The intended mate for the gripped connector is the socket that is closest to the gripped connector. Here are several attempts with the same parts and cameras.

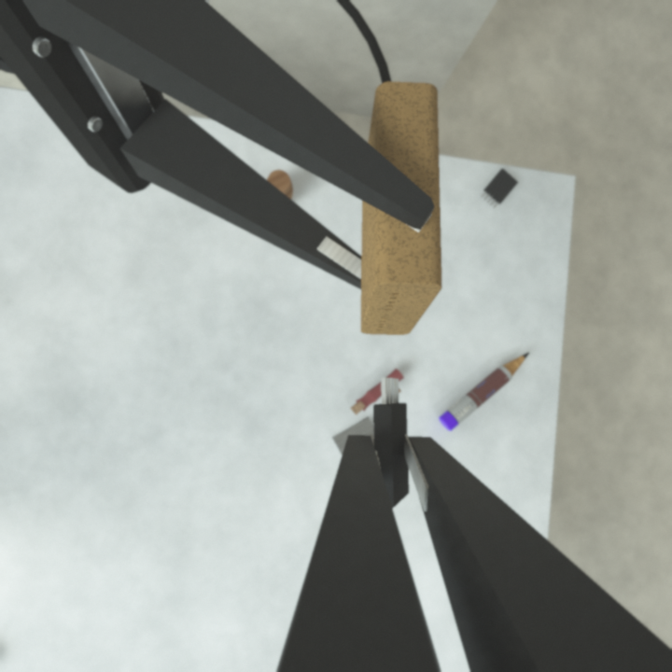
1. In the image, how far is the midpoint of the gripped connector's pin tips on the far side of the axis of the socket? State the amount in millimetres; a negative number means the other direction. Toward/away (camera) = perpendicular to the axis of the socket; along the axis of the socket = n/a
5.2
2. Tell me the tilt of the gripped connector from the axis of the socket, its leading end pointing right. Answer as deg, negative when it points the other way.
-1.4
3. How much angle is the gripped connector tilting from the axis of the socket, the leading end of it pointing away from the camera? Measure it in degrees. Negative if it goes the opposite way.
-6.9
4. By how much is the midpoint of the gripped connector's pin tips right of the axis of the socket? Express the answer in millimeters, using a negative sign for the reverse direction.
-0.4
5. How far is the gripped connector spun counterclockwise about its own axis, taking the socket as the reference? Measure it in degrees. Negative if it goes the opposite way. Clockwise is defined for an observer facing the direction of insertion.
20.7
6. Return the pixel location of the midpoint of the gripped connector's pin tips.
(390, 378)
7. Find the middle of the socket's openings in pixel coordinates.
(391, 302)
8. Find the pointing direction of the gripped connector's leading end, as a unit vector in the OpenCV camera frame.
[-0.01, -0.99, 0.11]

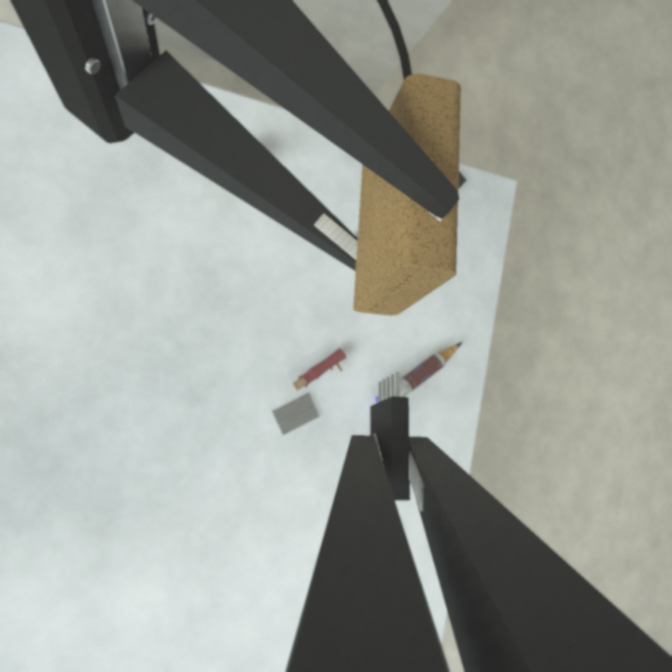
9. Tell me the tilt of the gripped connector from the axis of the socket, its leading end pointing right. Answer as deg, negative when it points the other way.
-3.0
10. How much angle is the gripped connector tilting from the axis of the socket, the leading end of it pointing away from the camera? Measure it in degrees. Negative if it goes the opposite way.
4.0
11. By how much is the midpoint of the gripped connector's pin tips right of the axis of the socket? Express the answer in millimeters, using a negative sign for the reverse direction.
-2.5
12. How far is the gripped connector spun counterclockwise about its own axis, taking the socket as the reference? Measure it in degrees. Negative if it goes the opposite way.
-1.2
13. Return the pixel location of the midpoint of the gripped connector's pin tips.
(388, 377)
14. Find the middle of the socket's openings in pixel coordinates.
(401, 284)
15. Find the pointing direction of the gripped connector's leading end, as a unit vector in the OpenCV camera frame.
[0.02, -0.96, 0.26]

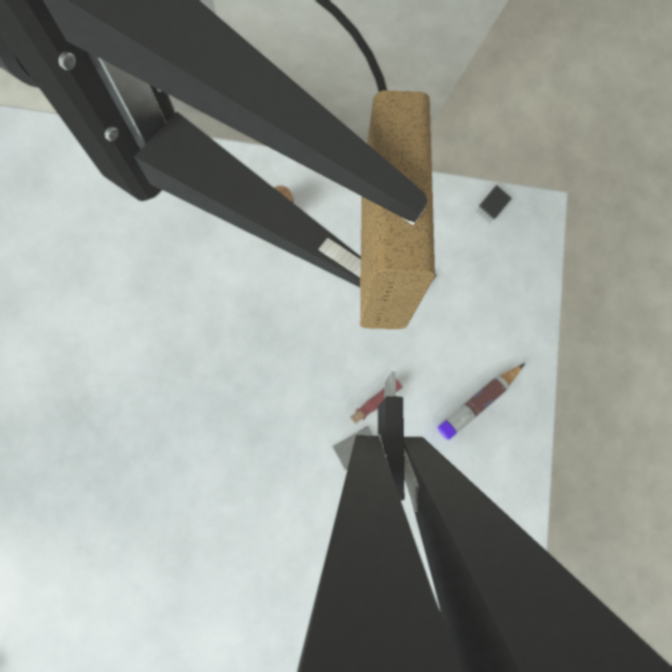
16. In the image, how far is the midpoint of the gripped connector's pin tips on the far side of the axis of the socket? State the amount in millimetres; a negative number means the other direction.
0.0
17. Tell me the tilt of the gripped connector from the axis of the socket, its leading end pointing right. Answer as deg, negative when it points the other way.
0.0
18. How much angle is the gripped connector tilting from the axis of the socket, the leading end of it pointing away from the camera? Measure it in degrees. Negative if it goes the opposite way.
0.0
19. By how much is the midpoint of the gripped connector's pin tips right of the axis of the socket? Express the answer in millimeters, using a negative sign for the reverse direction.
0.0
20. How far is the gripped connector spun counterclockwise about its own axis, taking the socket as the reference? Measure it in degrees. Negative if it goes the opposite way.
0.0
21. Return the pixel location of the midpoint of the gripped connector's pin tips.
(389, 377)
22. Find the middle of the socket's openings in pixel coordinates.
(389, 292)
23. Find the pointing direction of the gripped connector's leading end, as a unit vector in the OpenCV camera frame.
[0.02, -0.96, 0.26]

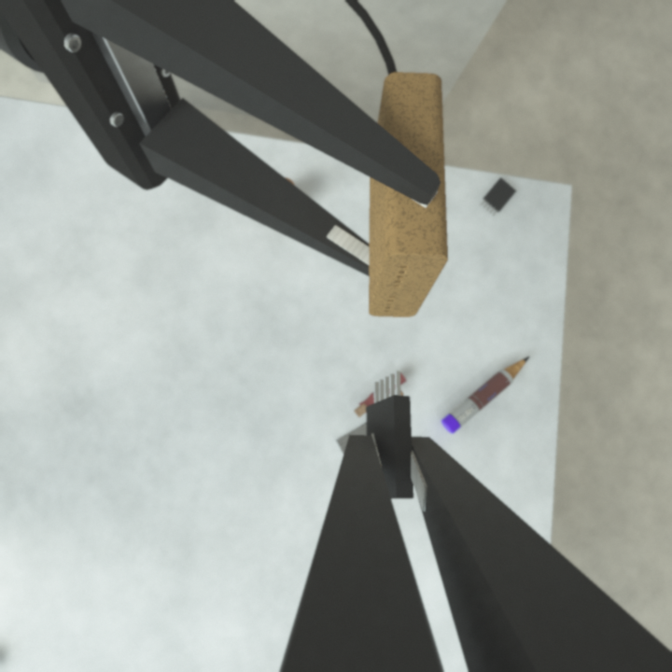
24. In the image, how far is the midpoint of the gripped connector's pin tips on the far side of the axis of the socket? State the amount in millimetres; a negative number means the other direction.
2.9
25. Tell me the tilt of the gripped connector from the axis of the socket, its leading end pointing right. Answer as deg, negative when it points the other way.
-1.1
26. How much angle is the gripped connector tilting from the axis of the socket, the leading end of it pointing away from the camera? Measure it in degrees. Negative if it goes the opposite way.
1.9
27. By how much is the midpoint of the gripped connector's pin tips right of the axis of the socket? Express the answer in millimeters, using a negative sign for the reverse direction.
-3.9
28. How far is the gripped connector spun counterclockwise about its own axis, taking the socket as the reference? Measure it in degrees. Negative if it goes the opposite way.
-16.9
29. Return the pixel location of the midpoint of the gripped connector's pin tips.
(386, 377)
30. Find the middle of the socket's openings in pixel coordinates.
(400, 277)
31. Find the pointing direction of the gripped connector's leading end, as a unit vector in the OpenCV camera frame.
[0.01, -0.96, 0.29]

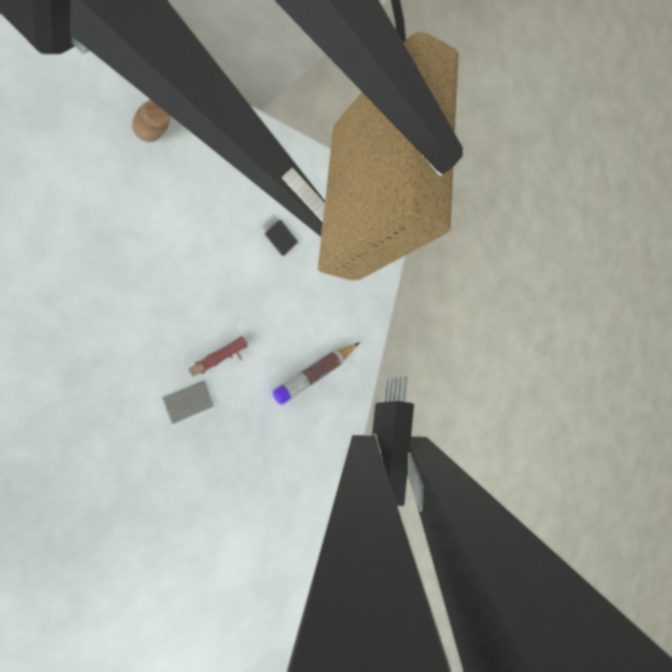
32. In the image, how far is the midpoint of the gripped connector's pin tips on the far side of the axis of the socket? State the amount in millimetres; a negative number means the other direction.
4.4
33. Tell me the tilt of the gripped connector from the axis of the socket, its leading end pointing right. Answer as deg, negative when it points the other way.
2.0
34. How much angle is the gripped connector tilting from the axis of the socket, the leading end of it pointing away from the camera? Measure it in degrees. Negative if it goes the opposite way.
-3.3
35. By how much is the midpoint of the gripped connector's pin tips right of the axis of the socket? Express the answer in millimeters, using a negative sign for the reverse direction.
4.5
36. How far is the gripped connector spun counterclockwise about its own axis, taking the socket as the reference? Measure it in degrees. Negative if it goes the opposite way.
14.2
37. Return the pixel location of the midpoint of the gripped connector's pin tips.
(396, 377)
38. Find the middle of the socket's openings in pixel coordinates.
(389, 238)
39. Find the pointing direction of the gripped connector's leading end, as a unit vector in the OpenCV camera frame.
[0.12, -0.98, 0.18]

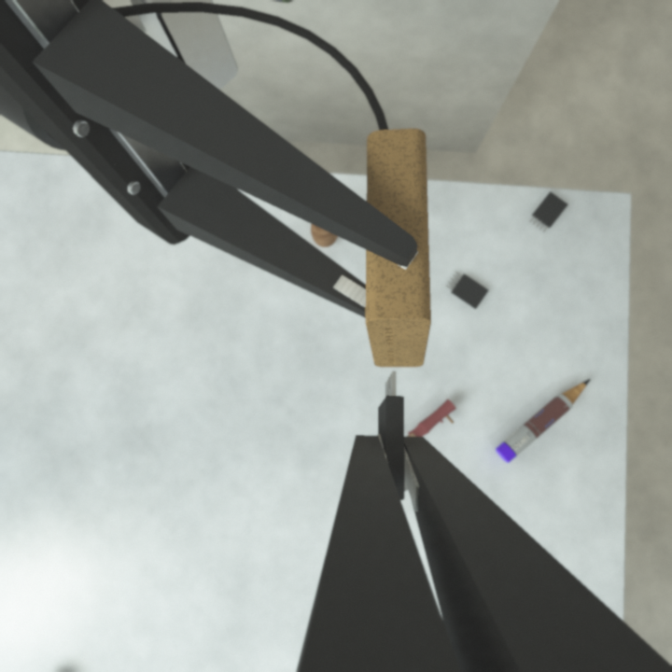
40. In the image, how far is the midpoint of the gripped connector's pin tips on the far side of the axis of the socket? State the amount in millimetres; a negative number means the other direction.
1.9
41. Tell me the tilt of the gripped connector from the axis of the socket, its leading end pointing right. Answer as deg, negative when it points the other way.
0.6
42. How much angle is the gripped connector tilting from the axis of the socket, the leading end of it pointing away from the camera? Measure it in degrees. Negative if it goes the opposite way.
0.0
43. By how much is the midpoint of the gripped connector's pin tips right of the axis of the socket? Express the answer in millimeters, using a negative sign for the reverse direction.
0.1
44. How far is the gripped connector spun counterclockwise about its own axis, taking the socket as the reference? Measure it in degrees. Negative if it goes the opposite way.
-8.3
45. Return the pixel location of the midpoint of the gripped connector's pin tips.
(390, 377)
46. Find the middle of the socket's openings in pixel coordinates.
(389, 336)
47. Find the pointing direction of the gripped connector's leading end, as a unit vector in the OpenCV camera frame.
[0.03, -0.96, 0.28]

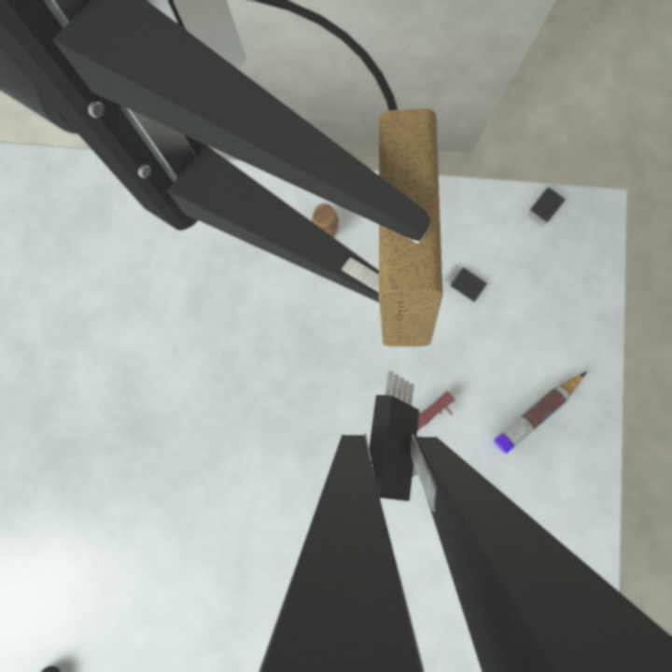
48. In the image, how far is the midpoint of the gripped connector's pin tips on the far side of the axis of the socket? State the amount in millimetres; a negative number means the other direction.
0.1
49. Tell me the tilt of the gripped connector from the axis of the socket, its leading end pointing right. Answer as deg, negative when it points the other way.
7.4
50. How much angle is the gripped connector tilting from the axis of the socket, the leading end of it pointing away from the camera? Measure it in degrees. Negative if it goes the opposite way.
-0.1
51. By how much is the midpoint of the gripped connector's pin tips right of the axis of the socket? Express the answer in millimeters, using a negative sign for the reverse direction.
0.0
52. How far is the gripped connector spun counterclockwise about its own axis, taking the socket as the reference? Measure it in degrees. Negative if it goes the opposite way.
24.1
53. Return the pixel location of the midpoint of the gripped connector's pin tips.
(401, 377)
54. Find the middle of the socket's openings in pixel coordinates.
(401, 311)
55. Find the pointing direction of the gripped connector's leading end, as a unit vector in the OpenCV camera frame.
[0.15, -0.95, 0.26]

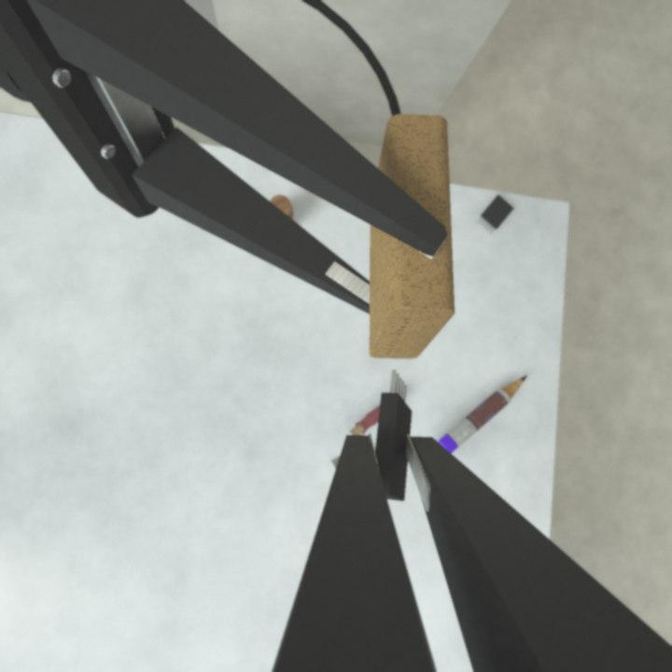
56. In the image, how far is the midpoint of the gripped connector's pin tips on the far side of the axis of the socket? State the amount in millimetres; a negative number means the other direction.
6.2
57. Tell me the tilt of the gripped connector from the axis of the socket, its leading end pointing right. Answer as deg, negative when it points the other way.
5.8
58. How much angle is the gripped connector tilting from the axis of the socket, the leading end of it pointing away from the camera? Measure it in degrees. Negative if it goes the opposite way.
4.9
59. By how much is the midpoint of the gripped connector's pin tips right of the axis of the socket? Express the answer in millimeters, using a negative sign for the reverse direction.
-1.2
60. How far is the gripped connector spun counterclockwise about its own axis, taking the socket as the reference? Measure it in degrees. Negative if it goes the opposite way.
20.7
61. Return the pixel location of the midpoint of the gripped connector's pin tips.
(399, 377)
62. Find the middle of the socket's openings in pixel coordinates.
(403, 327)
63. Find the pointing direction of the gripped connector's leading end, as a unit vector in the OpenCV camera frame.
[0.13, -0.93, 0.33]
